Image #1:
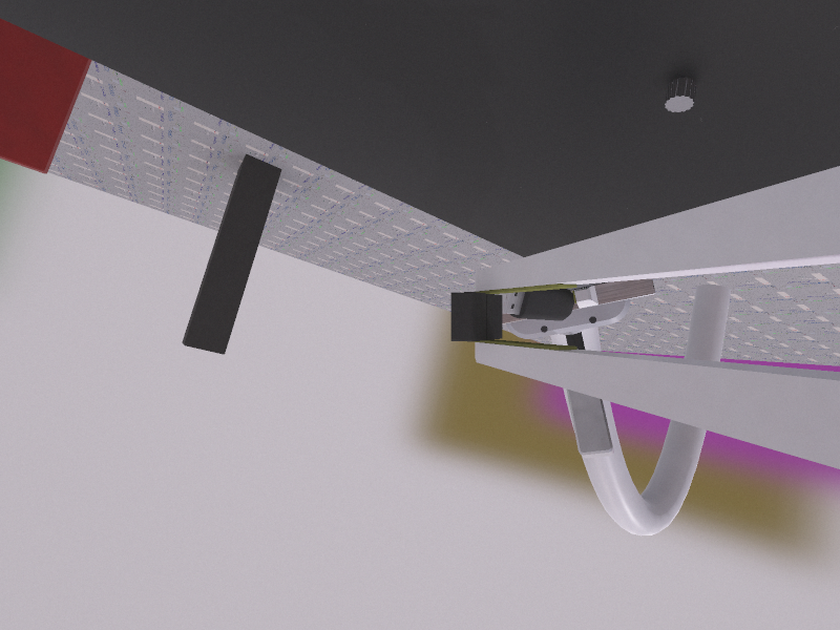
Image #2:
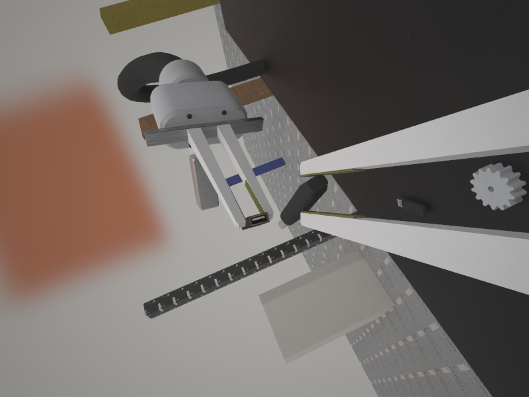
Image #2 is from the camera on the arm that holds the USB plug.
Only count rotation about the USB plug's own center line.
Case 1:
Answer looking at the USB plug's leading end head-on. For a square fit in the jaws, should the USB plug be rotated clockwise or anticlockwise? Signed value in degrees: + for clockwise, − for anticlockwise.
-31

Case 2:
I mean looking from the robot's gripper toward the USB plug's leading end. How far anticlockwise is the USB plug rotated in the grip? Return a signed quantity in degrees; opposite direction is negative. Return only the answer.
31

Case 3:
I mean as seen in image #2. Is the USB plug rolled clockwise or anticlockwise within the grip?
Anticlockwise
